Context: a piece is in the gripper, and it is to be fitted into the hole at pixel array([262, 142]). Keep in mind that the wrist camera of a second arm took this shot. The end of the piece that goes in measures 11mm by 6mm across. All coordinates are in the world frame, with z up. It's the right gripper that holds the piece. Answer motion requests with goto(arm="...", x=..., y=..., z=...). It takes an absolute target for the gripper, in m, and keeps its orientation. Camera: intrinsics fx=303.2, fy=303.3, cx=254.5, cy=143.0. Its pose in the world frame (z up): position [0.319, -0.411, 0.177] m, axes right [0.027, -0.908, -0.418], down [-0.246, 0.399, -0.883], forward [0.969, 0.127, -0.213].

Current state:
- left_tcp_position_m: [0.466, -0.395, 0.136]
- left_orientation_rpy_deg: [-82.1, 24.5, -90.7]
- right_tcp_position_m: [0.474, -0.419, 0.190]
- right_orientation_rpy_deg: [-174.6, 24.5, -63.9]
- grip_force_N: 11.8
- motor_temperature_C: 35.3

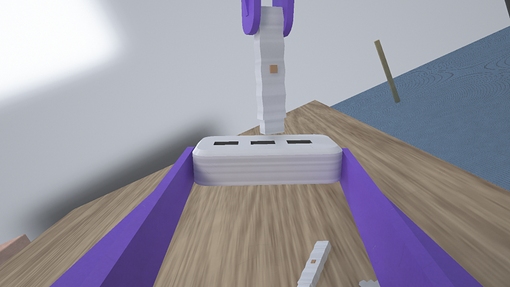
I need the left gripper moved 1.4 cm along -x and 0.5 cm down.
goto(arm="left", x=0.452, y=-0.395, z=0.131)
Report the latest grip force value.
11.8 N
